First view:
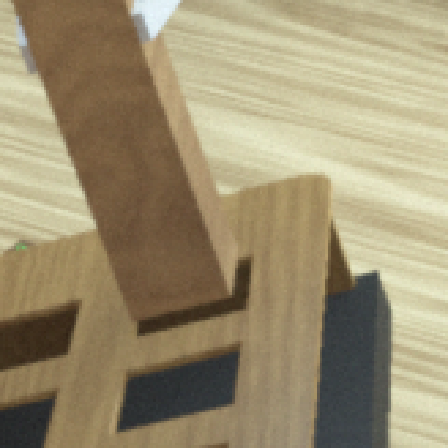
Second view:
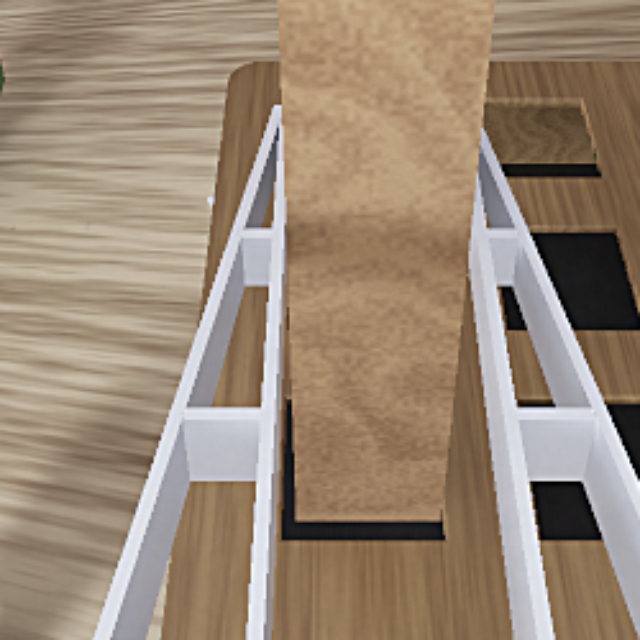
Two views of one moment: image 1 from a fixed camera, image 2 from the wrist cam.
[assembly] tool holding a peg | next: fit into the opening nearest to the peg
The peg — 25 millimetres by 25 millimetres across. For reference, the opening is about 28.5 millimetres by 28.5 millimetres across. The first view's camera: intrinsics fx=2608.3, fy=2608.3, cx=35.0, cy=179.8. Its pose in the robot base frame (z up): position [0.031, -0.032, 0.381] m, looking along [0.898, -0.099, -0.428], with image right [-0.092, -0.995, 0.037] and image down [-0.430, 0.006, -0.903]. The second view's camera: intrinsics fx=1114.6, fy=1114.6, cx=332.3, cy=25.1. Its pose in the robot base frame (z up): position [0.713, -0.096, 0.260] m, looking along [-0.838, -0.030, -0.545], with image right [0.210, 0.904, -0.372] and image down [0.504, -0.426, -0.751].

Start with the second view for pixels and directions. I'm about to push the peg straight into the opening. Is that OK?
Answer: Yes. It's lined up and straight, so guide it straight in.

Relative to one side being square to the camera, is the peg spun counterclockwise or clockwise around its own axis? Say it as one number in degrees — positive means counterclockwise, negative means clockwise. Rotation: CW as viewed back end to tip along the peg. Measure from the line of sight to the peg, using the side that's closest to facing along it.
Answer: +3
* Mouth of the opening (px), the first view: (193, 295)
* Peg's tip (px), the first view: (185, 285)
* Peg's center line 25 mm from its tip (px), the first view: (152, 195)
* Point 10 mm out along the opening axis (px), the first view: (180, 260)
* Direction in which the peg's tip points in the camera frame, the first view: [0.33, 0.87, 0.36]
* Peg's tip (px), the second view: (366, 456)
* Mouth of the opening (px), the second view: (361, 464)
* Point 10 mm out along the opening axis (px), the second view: (362, 431)
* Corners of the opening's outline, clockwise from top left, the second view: (286, 397), (433, 397), (445, 538), (280, 538)
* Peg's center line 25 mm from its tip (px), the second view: (369, 369)
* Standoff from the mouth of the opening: 3.0 mm
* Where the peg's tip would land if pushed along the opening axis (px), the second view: (366, 465)
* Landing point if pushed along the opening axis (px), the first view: (189, 296)
